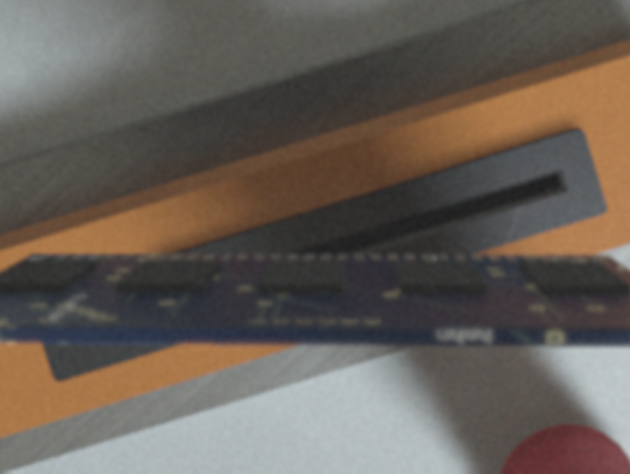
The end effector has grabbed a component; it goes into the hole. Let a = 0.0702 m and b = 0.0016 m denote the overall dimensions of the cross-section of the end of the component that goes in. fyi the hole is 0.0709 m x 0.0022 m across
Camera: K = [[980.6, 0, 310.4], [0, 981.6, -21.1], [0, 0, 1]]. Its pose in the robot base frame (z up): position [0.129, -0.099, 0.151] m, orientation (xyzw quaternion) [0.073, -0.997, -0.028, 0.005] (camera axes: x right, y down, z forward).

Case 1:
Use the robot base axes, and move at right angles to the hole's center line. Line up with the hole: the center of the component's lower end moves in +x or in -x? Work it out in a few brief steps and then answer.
Move right ≈ 0.1 mm, along [-0.98, -0.18, 0.00]
Move away from the camera ≈ 5.4 mm, along [-0.18, 0.98, 0.00]
x: 0.1 × -0.98 + 5.4 × -0.18 = -1.1 mm
So: -x

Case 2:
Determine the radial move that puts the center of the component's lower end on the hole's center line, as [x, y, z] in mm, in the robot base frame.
[-1.1, 5.2, 0.0]

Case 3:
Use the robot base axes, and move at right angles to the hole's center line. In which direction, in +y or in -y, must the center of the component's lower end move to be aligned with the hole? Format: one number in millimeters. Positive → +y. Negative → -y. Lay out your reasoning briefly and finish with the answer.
Move right ≈ 0.1 mm, along [-0.98, -0.18, 0.00]
Move away from the camera ≈ 5.4 mm, along [-0.18, 0.98, 0.00]
y: 0.1 × -0.18 + 5.4 × 0.98 = 5.3 mm
So: 5.3

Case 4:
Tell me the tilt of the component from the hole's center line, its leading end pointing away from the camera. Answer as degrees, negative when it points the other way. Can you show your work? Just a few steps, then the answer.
If it were straight, the component would be seen about 19° from end-on
It's seen about 10° from end-on
Its back end leans 19 - 10 = 9° towards the camera, so its leading end points away from the camera
So: 9

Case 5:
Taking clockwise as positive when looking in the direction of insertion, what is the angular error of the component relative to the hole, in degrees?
17°

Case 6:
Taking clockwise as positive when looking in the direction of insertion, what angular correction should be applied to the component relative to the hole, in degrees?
-17°

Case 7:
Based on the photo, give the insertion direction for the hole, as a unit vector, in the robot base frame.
[0.00, 0.00, -1.00]

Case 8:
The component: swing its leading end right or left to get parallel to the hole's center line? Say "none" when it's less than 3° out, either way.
none

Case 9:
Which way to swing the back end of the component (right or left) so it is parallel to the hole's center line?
Right

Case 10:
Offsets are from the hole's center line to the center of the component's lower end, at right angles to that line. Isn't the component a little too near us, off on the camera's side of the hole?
Yes

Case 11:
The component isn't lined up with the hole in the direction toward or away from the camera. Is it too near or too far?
Too near

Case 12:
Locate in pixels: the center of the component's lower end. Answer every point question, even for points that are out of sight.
(317, 260)

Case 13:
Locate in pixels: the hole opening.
(317, 256)

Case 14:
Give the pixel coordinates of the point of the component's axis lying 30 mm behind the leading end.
(306, 320)

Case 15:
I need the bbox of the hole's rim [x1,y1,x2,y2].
[79, 175, 557, 336]

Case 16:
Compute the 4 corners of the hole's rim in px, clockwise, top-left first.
(79, 322), (553, 175), (557, 190), (84, 336)

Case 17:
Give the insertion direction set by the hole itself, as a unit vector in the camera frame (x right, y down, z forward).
[-0.01, -0.06, 1.00]

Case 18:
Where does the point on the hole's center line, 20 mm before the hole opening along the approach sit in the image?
(320, 313)

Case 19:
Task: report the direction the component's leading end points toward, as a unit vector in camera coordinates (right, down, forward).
[0.04, 0.10, 0.99]

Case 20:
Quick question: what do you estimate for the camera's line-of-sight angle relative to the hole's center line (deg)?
19°

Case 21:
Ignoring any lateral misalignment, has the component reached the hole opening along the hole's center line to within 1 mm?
No

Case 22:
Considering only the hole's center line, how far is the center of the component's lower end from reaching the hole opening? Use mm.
17.0 mm

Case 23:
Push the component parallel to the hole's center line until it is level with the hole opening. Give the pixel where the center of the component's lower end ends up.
(315, 218)

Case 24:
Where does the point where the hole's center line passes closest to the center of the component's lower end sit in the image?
(319, 303)

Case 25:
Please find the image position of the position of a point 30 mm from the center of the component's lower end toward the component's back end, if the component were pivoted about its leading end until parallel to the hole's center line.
(321, 373)
